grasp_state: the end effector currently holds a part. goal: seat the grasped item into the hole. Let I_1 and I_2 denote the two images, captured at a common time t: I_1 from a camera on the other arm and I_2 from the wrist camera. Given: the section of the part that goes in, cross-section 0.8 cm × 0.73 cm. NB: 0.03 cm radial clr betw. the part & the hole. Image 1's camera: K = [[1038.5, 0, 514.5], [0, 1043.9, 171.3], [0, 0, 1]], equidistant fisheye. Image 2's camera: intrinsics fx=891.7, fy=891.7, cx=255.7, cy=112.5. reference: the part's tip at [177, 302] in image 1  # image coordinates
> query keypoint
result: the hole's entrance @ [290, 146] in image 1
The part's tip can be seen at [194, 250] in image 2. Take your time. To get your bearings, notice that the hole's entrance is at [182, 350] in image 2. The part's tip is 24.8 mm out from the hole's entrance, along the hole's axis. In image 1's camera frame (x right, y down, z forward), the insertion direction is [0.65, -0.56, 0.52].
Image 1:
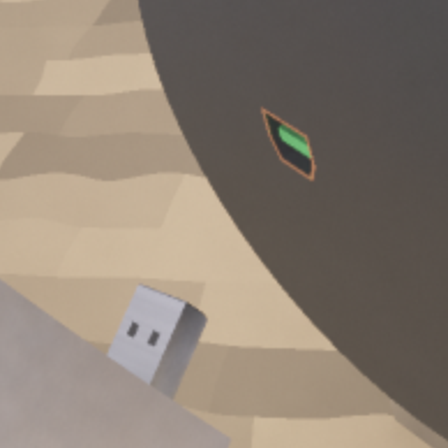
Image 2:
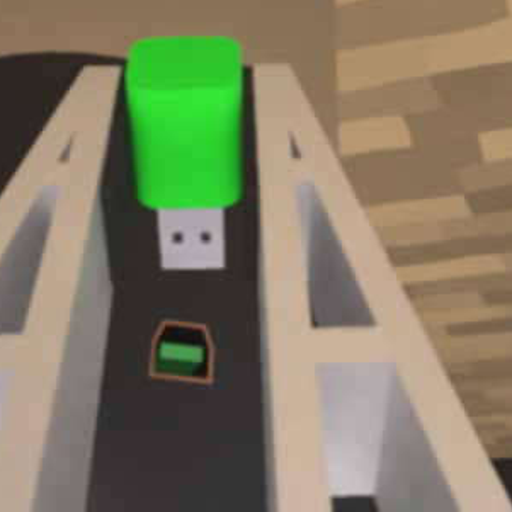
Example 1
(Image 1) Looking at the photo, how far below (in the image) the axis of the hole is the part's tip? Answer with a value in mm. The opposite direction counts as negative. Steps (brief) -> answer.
Tip at [177, 302], hole at [290, 146]
Gap along the axis ≈ 24.8 mm
Pushed straight in, it lands at [319, 189]
Its miss has a component of 52.0 px down in the image
Scale that way ≈ 7.5 px/mm
Offset = 52.0 / 7.5 = 6.9 mm
=> +6.9
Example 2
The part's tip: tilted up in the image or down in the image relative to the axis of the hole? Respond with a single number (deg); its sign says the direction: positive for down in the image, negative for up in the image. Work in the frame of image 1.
-27
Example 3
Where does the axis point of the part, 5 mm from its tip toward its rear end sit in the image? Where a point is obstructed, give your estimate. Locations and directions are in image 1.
[161, 338]
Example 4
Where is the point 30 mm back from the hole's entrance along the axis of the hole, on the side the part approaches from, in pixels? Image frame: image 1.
[113, 281]
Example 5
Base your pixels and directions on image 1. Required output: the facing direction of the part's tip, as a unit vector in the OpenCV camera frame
[0.35, -0.87, 0.34]
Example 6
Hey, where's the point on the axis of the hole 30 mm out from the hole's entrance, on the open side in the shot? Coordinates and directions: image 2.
[234, 278]
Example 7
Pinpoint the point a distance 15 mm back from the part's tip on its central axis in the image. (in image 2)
[189, 161]
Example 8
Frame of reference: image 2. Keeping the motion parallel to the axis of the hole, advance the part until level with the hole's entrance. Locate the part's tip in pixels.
[157, 313]
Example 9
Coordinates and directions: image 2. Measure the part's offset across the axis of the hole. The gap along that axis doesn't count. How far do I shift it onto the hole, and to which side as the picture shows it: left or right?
4.3 mm to the right
